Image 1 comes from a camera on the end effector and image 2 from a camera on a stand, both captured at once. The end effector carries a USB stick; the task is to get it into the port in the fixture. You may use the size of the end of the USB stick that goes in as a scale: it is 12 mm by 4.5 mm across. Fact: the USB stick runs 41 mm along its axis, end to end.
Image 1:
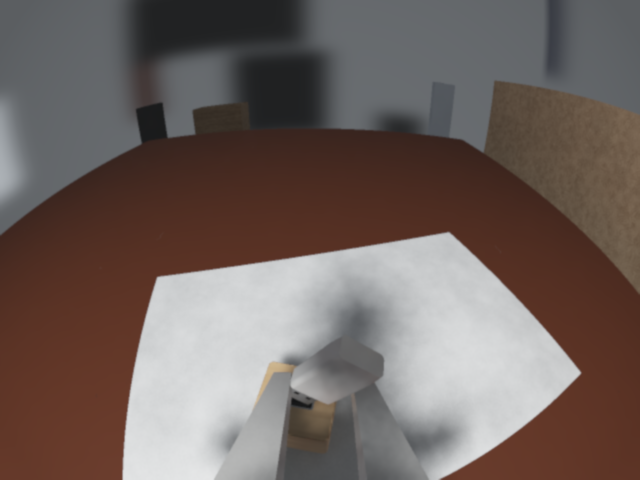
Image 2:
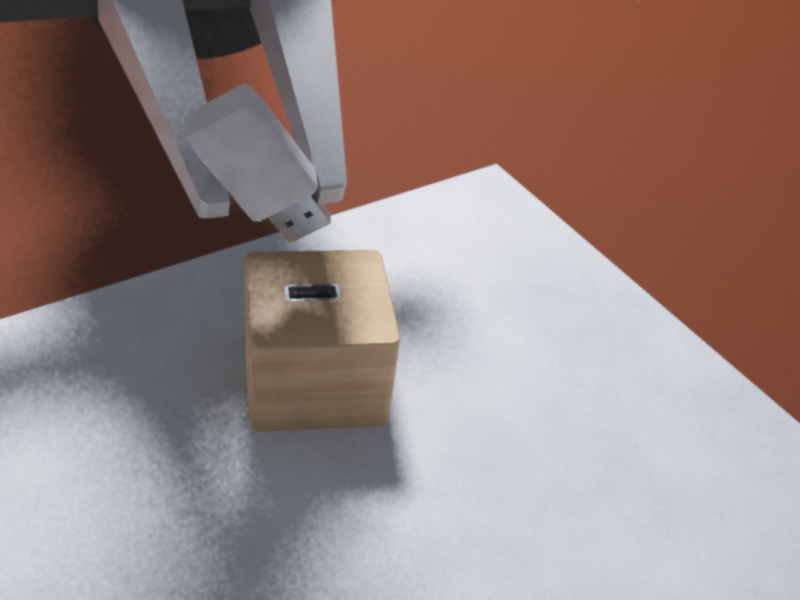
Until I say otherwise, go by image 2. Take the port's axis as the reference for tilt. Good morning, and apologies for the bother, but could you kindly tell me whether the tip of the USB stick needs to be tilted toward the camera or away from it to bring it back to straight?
Toward

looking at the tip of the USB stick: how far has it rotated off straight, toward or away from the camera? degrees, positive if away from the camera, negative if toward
+7°

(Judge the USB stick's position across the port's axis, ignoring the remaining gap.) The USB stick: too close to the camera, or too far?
Too far

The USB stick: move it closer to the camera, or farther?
Closer

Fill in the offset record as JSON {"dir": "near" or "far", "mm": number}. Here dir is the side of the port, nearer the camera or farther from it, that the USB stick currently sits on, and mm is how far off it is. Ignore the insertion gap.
{"dir": "far", "mm": 3.6}

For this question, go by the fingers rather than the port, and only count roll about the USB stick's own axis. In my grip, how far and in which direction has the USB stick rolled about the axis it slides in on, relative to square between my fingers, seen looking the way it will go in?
13° clockwise

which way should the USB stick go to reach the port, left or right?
right

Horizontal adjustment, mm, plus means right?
1.5 mm

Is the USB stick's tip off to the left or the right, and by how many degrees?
The right, 32°

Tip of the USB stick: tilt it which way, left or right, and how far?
32° to the left
